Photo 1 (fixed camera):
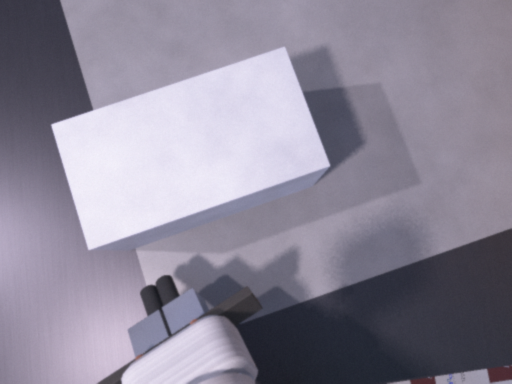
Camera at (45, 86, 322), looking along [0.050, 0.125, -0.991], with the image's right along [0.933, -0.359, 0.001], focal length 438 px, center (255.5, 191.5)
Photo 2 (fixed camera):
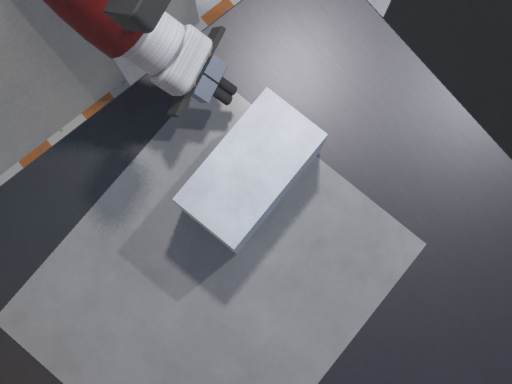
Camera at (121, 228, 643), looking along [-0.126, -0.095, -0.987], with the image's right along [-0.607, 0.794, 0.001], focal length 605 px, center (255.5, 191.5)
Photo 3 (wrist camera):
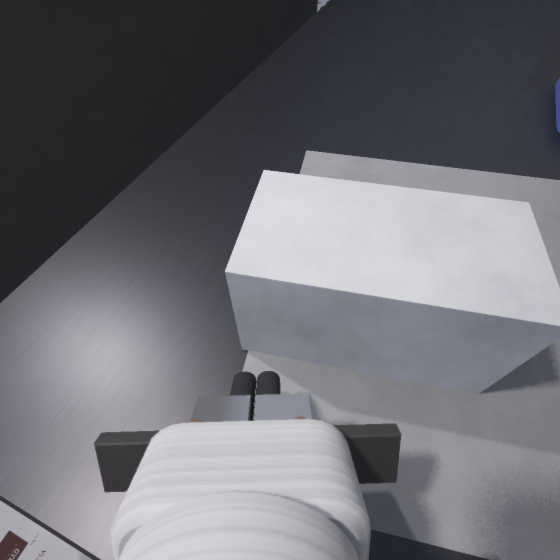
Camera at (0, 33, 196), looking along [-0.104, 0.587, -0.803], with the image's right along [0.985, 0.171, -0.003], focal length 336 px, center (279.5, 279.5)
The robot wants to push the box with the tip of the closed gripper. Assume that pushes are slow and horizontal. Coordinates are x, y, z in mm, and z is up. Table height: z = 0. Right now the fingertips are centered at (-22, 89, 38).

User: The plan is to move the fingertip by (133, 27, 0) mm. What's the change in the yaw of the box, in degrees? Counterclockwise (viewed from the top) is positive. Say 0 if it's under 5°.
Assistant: 0
